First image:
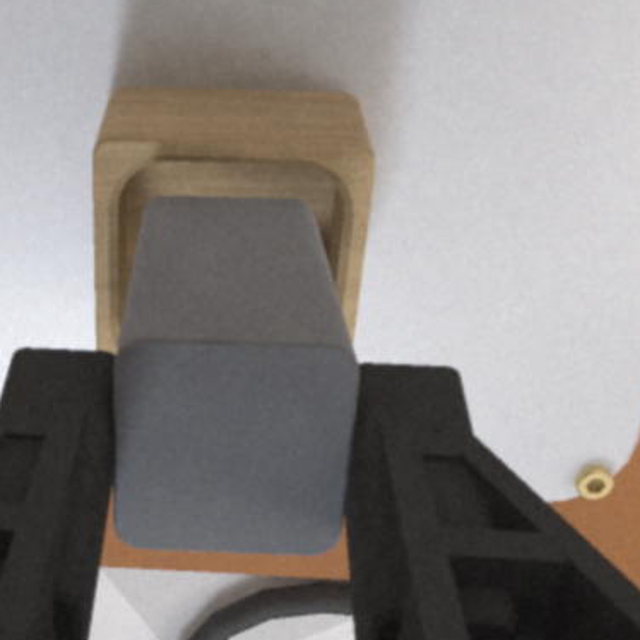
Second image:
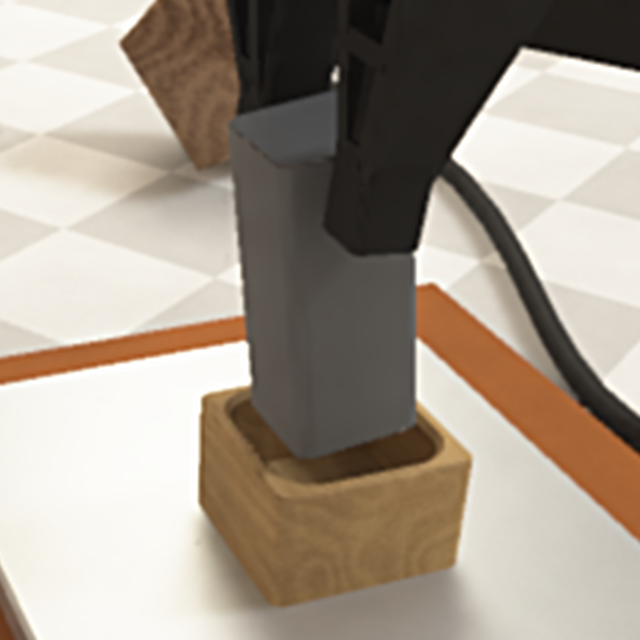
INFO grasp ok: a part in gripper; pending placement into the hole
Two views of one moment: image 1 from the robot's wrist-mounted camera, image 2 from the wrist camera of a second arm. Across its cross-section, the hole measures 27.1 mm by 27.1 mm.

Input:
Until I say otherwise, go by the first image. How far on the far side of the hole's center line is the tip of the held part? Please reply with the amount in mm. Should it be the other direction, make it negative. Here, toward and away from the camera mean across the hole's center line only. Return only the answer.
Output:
-0.3

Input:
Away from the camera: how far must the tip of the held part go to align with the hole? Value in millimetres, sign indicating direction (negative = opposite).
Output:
0.3

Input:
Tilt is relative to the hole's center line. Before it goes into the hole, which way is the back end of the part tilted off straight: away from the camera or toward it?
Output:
The back end is tilted 7° toward the camera.

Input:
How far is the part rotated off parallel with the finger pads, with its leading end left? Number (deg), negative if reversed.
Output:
2

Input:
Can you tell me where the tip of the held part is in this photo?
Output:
(224, 279)

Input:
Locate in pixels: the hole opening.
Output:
(227, 273)

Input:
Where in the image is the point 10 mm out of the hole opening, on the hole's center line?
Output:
(226, 310)

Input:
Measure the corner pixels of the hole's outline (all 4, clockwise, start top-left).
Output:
(116, 162), (350, 169), (327, 373), (117, 365)

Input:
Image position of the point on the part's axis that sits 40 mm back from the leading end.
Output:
(230, 422)

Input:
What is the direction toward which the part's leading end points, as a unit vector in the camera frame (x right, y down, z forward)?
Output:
[0.06, -0.46, 0.89]

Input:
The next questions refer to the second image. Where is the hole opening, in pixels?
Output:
(332, 424)

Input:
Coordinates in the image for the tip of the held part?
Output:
(332, 412)

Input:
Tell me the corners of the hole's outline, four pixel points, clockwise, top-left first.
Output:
(218, 398), (369, 369), (452, 453), (290, 487)

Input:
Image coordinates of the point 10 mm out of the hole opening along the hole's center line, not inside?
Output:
(337, 368)

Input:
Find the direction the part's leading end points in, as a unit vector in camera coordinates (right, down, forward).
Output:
[0.11, 0.78, 0.62]

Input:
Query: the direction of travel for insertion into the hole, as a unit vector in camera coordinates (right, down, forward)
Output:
[-0.01, 0.80, 0.60]

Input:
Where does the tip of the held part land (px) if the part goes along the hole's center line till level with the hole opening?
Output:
(331, 426)

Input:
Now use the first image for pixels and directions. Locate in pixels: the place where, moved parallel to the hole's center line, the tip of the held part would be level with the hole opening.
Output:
(225, 270)

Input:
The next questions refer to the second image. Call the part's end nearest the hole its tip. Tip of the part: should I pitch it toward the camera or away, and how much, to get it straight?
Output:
Toward, 3°
